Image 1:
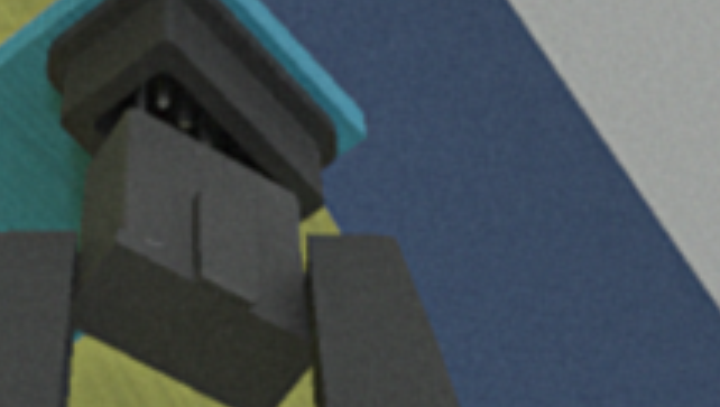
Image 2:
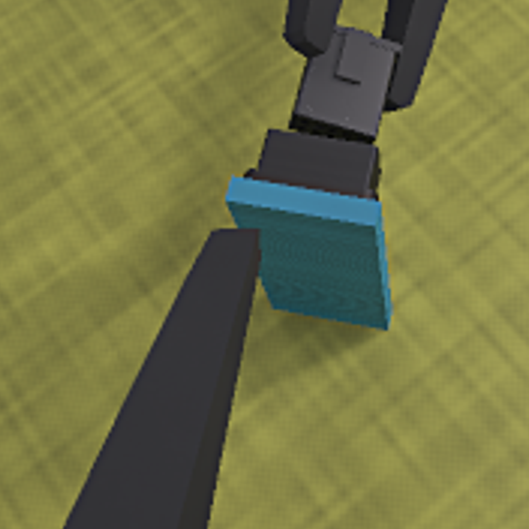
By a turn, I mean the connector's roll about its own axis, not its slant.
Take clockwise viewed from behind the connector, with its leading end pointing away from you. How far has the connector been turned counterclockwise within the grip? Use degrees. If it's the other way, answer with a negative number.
-31.8
